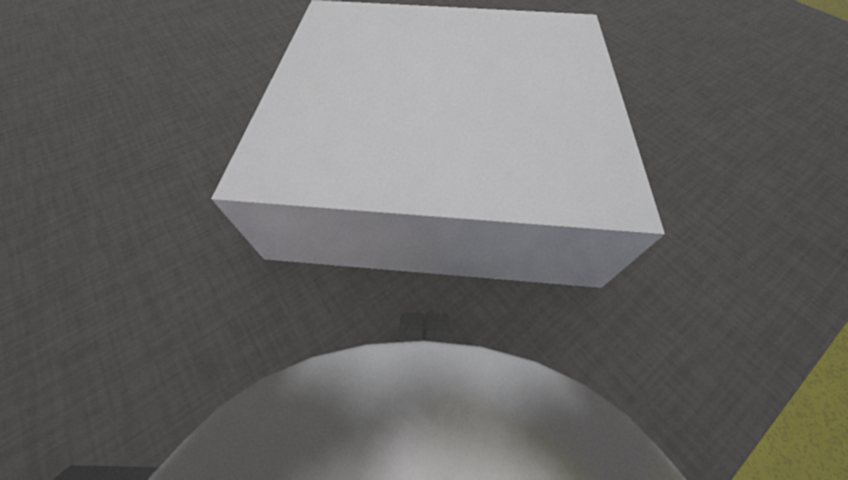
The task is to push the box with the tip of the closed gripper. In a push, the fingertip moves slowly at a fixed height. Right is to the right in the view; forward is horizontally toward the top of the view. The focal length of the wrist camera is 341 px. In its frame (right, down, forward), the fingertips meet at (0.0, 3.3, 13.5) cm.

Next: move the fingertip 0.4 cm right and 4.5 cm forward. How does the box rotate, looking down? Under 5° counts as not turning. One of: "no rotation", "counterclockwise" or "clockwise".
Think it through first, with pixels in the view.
The push goes from (424, 323) to (433, 228).
In the view, it goes mostly up.
The center of mass is at (441, 128). Projected to the push's height, it's at (439, 152).
The push's line passes through the center of mass.
Pushing up, through the center of mass, slides it with almost no turn.
Answer: no rotation

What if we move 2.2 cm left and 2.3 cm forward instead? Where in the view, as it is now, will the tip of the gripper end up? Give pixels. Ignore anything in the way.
(373, 270)

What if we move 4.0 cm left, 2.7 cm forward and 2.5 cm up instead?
(315, 231)
